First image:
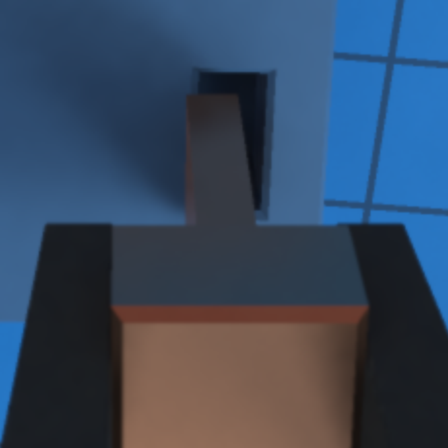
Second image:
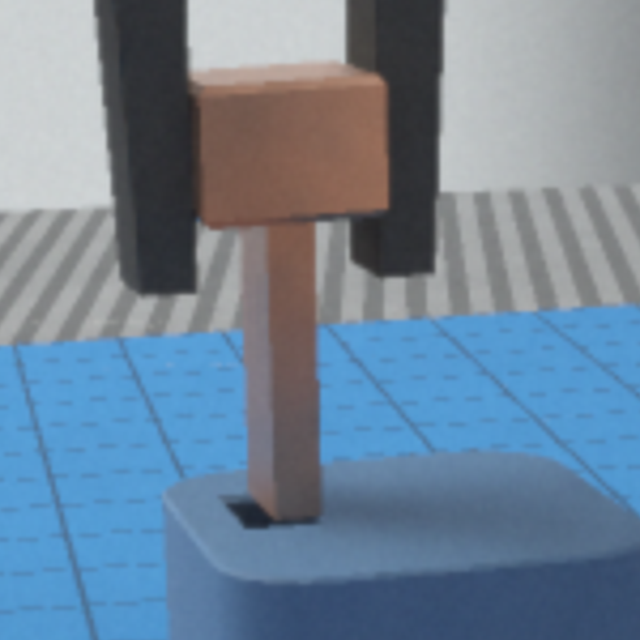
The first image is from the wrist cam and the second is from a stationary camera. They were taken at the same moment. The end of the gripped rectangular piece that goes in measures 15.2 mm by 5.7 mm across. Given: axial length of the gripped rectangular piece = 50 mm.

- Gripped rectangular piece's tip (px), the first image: [210, 156]
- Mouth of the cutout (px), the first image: [230, 145]
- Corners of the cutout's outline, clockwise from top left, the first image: [198, 74], [268, 75], [261, 214], [194, 213]
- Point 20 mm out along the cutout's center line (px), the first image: [241, 233]
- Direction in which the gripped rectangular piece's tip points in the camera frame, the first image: [0.00, -0.35, 0.94]
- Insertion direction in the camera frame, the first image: [0.00, -0.35, 0.94]
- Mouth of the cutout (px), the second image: [269, 509]
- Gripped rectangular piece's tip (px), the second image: [284, 504]
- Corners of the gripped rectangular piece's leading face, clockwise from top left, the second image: [248, 493], [293, 489], [322, 515], [275, 519]
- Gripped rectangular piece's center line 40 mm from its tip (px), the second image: [274, 162]
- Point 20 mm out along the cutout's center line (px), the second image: [263, 341]
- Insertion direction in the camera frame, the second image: [0.05, 0.92, 0.38]
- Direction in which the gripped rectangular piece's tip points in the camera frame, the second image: [0.05, 0.92, 0.38]
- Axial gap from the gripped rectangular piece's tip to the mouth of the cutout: 0.2 mm
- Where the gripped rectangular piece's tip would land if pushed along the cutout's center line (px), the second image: [284, 505]
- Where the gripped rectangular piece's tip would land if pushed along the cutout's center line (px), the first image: [210, 155]

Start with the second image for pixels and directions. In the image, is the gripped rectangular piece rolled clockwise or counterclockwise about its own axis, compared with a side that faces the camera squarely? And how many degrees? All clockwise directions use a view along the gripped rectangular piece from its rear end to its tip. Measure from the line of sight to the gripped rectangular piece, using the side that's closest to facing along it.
Counterclockwise, 12 degrees

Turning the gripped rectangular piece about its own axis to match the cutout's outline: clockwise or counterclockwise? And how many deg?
Clockwise, 1 degree

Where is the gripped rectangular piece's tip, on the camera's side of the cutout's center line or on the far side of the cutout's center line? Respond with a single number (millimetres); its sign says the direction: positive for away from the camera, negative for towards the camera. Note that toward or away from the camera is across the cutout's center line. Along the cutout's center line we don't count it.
1.7

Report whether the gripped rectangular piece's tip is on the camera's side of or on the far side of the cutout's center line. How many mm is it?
Far side, 1.7 mm

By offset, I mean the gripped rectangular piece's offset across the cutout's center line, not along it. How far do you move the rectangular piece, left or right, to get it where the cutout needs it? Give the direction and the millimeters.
1.9 mm left

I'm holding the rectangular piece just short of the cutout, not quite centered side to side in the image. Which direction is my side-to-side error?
Rightward.

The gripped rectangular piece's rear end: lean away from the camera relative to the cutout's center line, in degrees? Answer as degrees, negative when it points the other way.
0

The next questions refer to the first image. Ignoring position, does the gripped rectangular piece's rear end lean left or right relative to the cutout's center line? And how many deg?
0 degrees
